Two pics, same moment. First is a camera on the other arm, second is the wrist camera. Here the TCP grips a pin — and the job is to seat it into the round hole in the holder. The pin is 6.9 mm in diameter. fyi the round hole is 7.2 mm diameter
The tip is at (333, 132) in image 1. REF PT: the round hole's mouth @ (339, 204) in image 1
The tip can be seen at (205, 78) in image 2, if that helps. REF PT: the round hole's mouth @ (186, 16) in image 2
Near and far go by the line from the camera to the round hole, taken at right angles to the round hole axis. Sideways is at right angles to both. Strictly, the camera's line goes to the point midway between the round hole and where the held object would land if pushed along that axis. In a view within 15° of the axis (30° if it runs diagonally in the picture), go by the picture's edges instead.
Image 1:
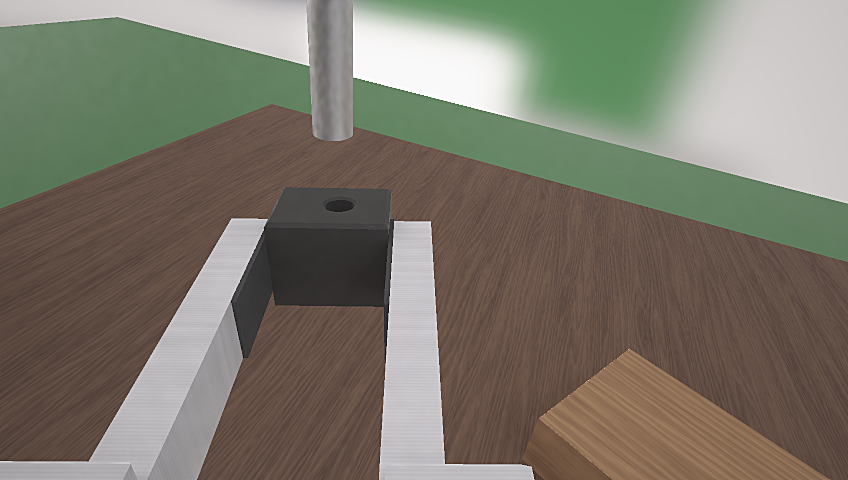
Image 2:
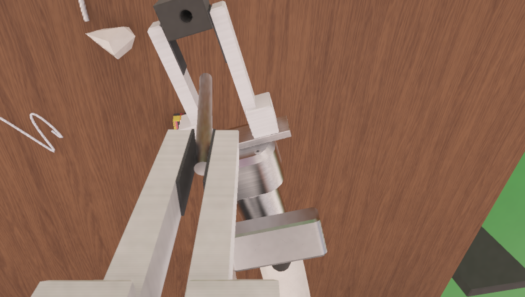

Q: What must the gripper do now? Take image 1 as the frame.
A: Tilt the pin's tail end 4.7 degrees farther from the camera, pivoting on its tip. Shift the pin 29 mm farther from the camera. Then push it straight in.
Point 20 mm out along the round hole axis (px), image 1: (334, 124)
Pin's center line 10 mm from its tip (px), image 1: (331, 74)
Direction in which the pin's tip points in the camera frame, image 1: [-0.07, 0.81, 0.58]
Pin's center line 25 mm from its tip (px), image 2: (205, 101)
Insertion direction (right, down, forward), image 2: [-0.05, -0.58, 0.81]
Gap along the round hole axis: 28 mm
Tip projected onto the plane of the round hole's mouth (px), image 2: (209, 61)
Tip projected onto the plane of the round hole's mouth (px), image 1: (341, 268)

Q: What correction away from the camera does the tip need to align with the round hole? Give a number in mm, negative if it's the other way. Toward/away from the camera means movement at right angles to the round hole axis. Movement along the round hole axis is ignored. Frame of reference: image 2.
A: -20

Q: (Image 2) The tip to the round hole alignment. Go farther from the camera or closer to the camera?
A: Closer
